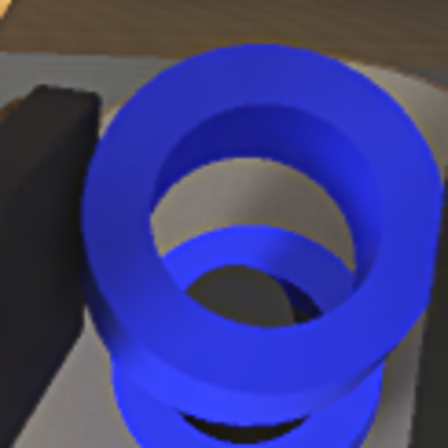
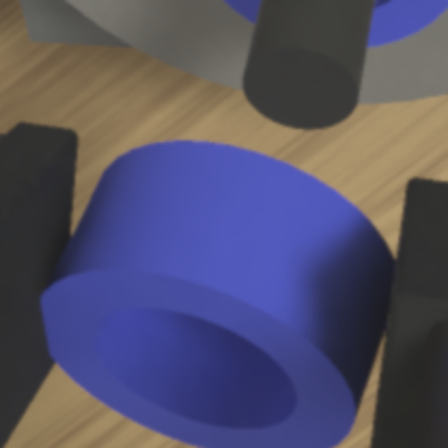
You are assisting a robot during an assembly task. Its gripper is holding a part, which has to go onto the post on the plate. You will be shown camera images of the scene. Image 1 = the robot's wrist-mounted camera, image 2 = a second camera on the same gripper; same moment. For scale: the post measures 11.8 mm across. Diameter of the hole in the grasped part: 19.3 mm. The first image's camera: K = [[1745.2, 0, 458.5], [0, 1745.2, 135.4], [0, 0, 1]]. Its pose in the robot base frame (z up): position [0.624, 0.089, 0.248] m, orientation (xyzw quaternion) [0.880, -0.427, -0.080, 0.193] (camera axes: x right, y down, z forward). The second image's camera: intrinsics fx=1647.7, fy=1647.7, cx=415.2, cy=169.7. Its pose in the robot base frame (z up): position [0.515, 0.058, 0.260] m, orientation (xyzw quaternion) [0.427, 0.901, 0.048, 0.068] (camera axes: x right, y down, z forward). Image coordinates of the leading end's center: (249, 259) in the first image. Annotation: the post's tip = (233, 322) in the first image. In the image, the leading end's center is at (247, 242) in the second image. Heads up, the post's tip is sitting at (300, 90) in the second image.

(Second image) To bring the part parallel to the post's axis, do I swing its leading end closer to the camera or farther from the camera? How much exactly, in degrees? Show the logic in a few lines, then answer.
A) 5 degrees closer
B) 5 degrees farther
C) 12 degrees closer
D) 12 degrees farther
If it were straight, the part would be seen about 53° from end-on
It's seen about 58° from end-on
Its back end leans 58 - 53 = 5° farther from the camera, so its leading end points closer to the camera
=> B
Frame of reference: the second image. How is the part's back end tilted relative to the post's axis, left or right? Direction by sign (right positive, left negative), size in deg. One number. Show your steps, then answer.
Leading end at (247, 242)
10 mm back along its center line: (211, 329)
If it were straight, that would be at (229, 328)
The difference has a component of 17.3 px left
At about 11.06 px/mm, that's 17.3 / 11.06 = 1.6 mm
Its back end leans asin(1.6 / 10) = 9° that way, so its leading end points right
=> -9
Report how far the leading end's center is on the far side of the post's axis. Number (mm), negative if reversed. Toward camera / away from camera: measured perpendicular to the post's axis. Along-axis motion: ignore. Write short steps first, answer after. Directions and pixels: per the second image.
Leading end at (247, 242), post at (300, 90)
Gap along the axis ≈ 17.8 mm
Pushed straight on, it lands at (276, 106)
Its miss has a component of 20.7 px farther from the camera
Scale that way ≈ 6.68 px/mm
Offset = 20.7 / 6.68 = 3.1 mm
=> +3.1
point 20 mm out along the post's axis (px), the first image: (216, 281)
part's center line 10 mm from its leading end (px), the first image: (262, 228)
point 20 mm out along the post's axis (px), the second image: (269, 246)
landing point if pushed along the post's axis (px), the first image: (261, 297)
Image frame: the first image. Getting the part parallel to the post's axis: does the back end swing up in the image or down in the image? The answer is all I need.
down
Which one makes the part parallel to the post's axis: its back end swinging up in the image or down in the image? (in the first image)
down
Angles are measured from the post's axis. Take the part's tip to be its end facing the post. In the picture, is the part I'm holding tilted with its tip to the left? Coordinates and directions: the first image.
Yes
